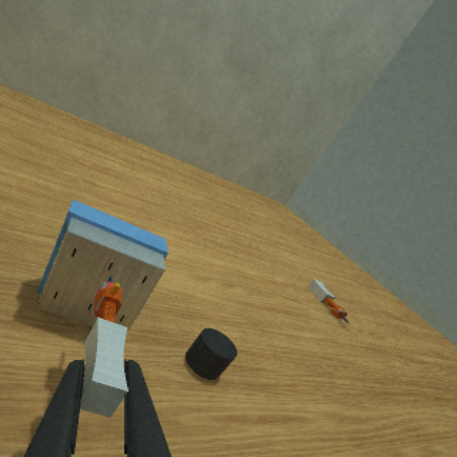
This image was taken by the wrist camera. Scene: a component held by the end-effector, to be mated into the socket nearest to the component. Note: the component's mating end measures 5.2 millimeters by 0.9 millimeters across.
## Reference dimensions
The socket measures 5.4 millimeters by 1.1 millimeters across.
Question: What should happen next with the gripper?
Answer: It's lined up and straight, so guide it straight in.

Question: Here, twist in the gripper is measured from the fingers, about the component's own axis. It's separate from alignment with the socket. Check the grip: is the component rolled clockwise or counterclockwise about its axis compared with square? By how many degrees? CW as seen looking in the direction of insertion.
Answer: Unclear from this view: probably between 52° clockwise and 13° clockwise. A closer look or another angle would help.

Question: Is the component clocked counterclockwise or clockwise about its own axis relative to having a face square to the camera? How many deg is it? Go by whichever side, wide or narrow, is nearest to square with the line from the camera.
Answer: Unclear from this view: probably between 51° clockwise and 11° clockwise. A closer look or another angle would help.
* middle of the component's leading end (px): [109, 279]
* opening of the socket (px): [110, 266]
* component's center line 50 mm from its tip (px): [104, 349]
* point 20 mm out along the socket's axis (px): [108, 287]
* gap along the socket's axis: 13 mm
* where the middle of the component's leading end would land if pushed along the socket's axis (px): [110, 266]
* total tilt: 0°
